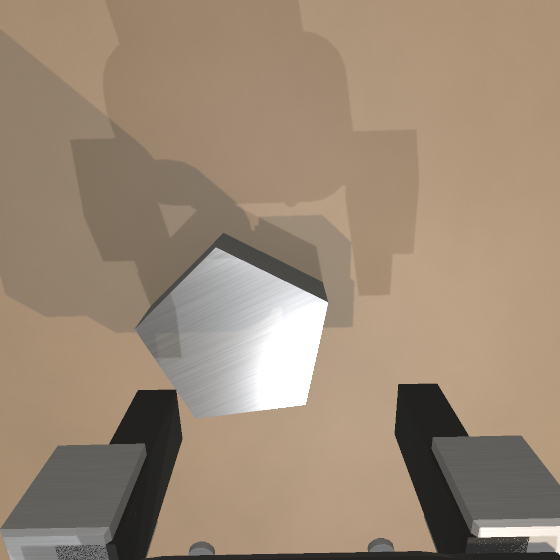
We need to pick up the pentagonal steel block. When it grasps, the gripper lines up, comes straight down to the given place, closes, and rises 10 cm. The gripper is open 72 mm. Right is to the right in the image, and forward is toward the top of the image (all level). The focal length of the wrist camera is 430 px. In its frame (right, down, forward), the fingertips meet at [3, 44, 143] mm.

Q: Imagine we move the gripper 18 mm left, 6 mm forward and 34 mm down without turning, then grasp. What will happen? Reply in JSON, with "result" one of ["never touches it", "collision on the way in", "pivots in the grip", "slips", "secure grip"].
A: {"result": "collision on the way in"}

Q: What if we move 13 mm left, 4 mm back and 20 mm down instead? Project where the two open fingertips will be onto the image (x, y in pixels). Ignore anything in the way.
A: [157, 388] and [347, 383]
